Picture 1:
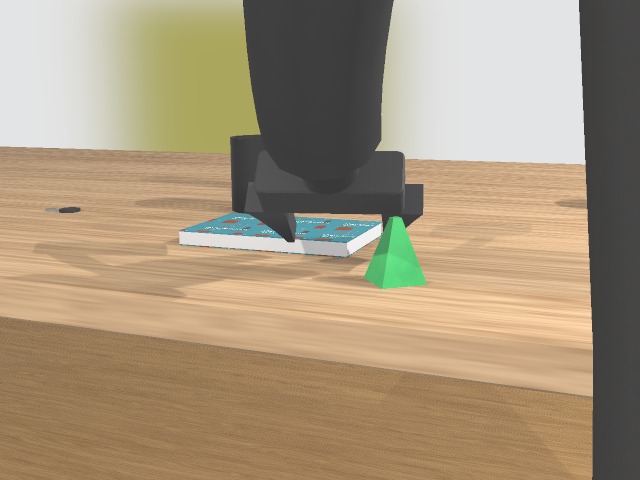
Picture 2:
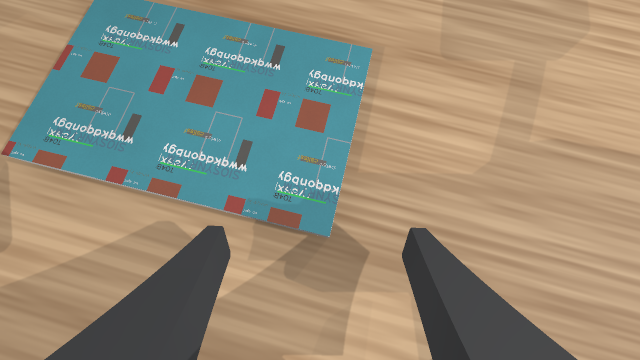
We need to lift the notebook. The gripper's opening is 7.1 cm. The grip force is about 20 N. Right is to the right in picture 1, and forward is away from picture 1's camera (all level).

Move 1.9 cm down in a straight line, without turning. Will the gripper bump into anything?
Yes
